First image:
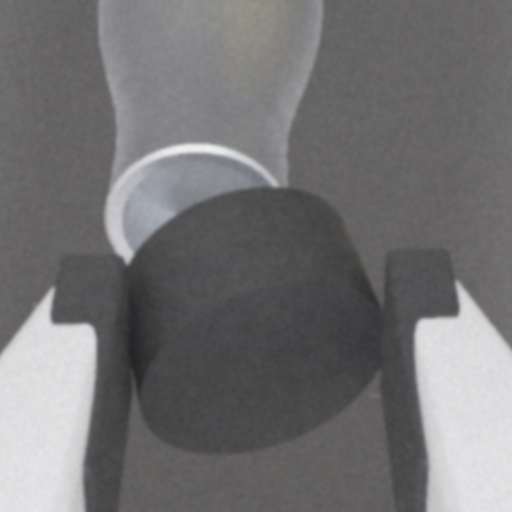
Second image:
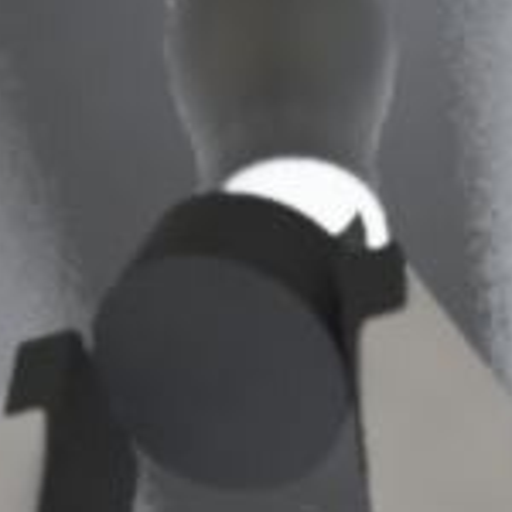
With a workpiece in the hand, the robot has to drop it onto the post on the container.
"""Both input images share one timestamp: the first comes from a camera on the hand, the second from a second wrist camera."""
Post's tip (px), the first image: (197, 223)
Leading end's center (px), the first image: (236, 271)
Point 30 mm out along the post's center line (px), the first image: (181, 456)
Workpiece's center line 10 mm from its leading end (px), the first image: (261, 352)
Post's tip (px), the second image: (292, 242)
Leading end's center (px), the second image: (252, 299)
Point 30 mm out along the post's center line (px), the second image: (305, 462)
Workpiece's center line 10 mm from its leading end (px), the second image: (222, 361)
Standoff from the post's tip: 7.5 mm
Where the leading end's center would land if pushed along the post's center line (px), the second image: (252, 253)
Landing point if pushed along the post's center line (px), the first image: (237, 223)
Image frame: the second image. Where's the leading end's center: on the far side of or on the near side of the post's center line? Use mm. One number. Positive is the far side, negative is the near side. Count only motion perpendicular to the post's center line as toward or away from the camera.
1.1
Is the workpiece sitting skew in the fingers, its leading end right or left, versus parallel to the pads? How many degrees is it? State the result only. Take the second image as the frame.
Right, 15°
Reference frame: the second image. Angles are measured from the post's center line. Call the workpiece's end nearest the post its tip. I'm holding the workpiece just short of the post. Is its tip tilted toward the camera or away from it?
Away from the camera.
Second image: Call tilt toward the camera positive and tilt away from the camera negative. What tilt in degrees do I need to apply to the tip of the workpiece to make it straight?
+4°
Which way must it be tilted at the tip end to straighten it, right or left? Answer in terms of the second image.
left
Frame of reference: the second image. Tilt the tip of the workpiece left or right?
Left
